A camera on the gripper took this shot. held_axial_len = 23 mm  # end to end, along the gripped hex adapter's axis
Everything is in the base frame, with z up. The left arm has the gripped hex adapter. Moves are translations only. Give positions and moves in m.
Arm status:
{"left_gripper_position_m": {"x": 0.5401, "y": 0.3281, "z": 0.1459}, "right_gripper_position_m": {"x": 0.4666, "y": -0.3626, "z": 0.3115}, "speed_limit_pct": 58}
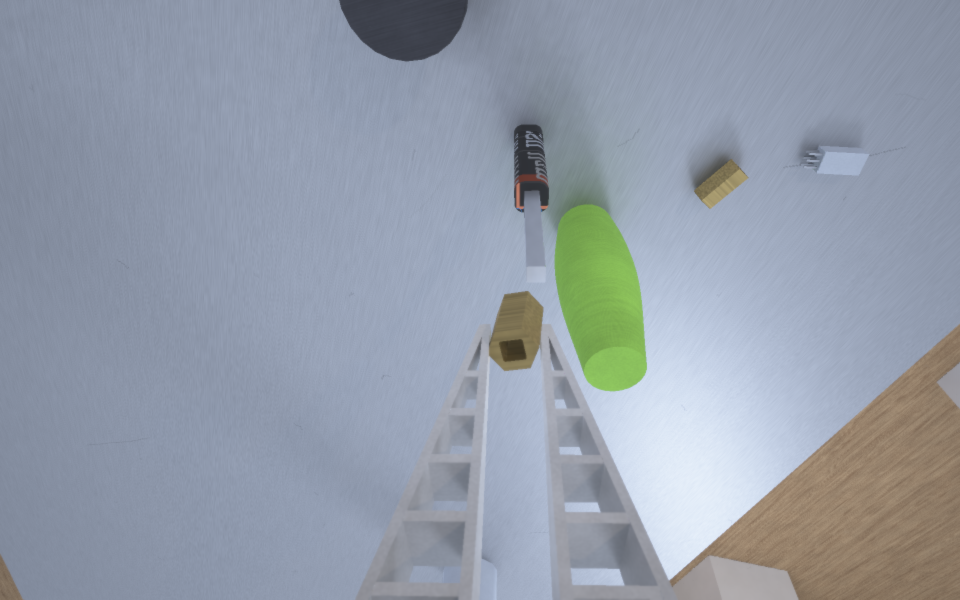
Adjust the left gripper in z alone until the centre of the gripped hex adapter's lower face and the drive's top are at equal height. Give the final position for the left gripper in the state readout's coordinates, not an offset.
{"x": 0.5401, "y": 0.3281, "z": 0.1335}
